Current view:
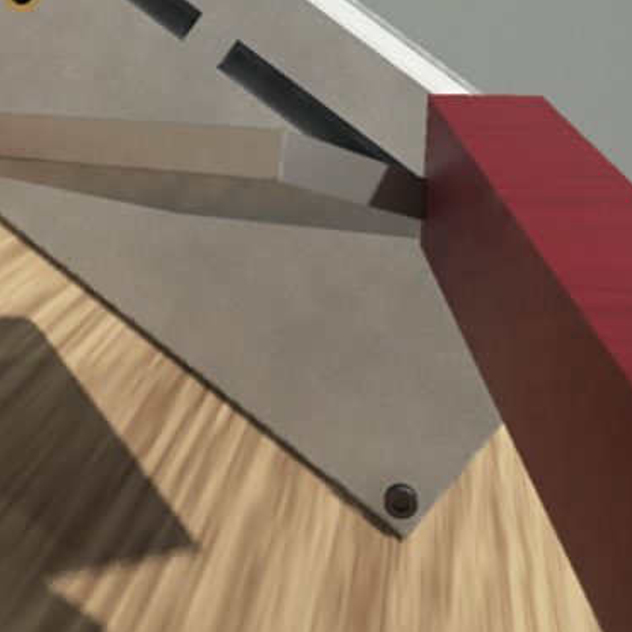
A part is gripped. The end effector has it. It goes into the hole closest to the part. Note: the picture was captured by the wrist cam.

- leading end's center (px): [343, 214]
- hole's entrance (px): [358, 153]
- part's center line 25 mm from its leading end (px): [269, 195]
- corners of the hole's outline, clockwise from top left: [237, 39], [506, 241], [483, 270], [216, 67]
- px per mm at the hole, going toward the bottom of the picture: 5.5
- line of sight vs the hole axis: 10 deg
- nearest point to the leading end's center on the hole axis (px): [351, 193]
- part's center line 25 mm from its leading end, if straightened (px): [334, 254]
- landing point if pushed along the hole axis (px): [351, 170]
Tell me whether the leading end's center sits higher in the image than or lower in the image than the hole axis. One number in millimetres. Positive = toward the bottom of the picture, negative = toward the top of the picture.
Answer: 3
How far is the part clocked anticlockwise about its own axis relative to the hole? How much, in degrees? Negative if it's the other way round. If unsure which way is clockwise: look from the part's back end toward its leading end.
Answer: 35
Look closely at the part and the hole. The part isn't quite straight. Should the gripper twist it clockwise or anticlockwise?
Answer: clockwise
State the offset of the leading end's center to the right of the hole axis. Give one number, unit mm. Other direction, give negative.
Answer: -1
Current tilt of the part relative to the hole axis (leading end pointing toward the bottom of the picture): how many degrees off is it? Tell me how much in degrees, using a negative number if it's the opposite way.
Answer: 17
